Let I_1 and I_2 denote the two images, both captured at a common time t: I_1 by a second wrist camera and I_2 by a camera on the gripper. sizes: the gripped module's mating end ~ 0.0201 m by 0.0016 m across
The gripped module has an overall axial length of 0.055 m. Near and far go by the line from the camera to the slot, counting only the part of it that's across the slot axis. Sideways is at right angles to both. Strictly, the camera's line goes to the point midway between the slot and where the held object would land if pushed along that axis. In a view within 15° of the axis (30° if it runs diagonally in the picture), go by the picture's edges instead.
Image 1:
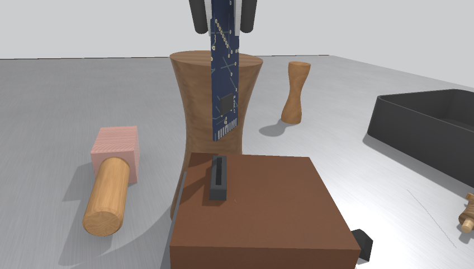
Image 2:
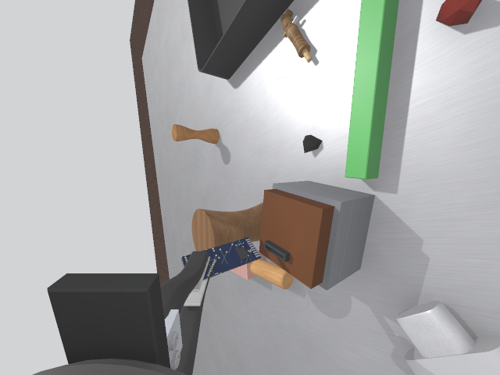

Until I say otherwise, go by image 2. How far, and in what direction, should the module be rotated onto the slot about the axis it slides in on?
27 degrees counterclockwise

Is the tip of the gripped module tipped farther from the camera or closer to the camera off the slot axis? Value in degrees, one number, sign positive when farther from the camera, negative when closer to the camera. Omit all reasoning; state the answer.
-3

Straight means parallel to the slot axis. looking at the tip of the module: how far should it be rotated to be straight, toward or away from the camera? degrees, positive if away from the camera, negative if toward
+3°
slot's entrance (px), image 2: [273, 251]
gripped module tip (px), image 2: [254, 247]
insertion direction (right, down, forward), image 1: [-0.06, 0.91, 0.42]
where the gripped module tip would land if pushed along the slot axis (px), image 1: [224, 158]

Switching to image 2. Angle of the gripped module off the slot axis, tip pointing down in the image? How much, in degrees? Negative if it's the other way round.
-1
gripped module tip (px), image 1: [226, 132]
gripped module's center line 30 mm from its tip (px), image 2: [220, 258]
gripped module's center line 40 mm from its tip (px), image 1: [226, 30]

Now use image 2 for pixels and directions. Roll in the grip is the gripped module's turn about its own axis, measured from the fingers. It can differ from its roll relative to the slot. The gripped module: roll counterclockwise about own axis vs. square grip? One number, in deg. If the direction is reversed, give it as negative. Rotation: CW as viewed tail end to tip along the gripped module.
-27

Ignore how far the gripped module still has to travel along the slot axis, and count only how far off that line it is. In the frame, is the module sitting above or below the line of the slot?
Above
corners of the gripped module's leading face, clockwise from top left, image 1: [212, 141], [234, 124], [237, 125], [216, 141]

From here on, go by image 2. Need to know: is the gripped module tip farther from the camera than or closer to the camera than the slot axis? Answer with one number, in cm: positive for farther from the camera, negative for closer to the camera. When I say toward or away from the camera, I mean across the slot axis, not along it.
0.62

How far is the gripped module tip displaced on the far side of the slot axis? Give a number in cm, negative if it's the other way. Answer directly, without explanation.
0.62
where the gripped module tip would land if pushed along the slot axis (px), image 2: [266, 243]
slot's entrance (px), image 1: [218, 170]
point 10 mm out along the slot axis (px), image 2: [264, 254]
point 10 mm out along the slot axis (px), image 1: [219, 148]
